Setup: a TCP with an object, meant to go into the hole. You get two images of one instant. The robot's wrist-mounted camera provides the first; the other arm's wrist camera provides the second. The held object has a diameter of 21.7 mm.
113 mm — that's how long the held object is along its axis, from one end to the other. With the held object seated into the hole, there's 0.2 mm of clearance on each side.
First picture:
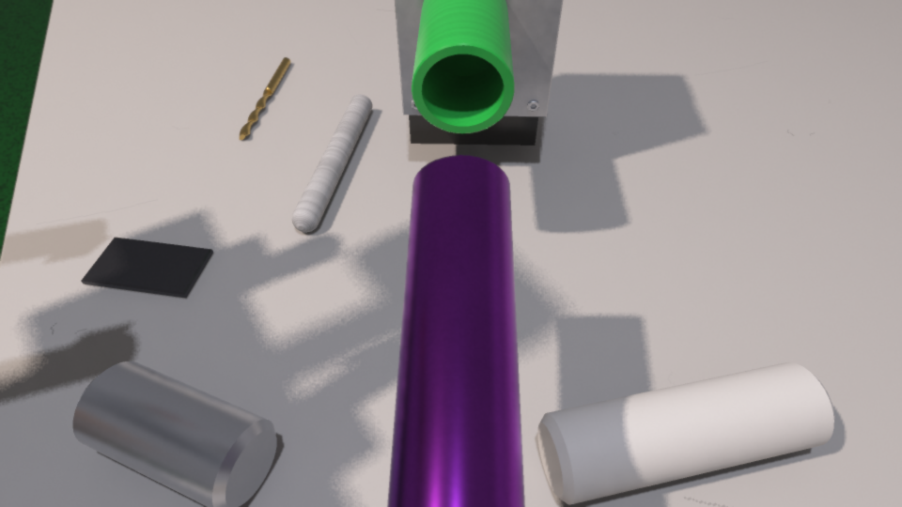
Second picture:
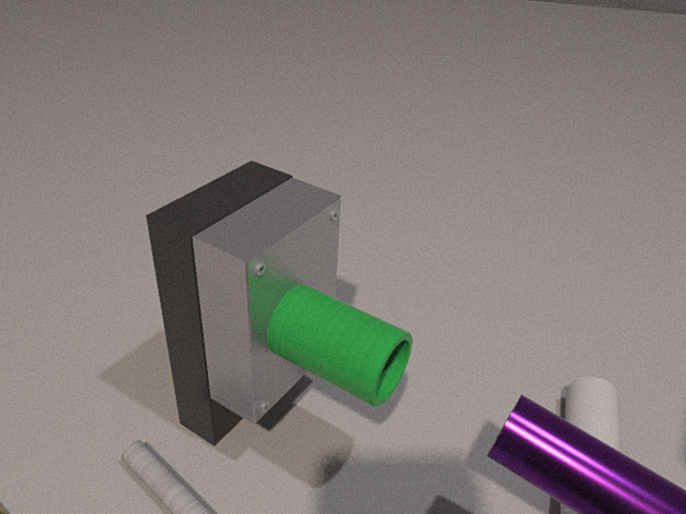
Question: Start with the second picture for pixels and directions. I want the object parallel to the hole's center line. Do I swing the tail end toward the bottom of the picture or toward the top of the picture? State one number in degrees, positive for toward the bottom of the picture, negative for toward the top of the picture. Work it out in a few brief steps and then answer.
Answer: Leading end at (504, 424)
30 mm back along its center line: (598, 482)
If it were straight, that would be at (604, 474)
The difference has a component of 9.7 px toward the bottom of the picture
At about 3.51 px/mm, that's 9.7 / 3.51 = 2.8 mm
Its tail end leans asin(2.8 / 30) = 5° that way, so its leading end points toward the top of the picture
Answer: -5
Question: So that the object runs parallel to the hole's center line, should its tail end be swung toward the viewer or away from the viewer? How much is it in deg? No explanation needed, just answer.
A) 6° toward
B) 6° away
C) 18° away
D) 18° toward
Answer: A
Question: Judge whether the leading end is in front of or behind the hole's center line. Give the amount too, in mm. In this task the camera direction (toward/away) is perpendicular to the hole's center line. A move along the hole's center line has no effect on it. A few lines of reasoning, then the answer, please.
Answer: The second picture: leading end at (504, 424), hole at (393, 370)
The first picture: leading end at (461, 189), hole at (462, 92)
Let g be the gap along the axis, d the offset away from the second picture's camera, and s the offset downward in the second picture
s ≈ -0.1 mm
In the second picture it looks 37.5 mm out along the axis: 0.96 g + 0.28 d = 37.5
In the first picture it looks 0.2 mm across the axis (right is positive): 0.68 d - 0.74 s = 0.2
Solving: g = 39.0 mm, d = 0.2 mm
Answer: behind, 0.2 mm
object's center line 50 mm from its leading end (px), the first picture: (457, 409)
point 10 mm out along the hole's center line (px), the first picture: (462, 113)
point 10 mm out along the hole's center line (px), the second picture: (419, 383)
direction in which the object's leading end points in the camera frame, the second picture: [-0.82, -0.46, 0.34]
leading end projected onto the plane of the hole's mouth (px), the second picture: (393, 369)
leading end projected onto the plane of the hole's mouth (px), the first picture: (463, 92)
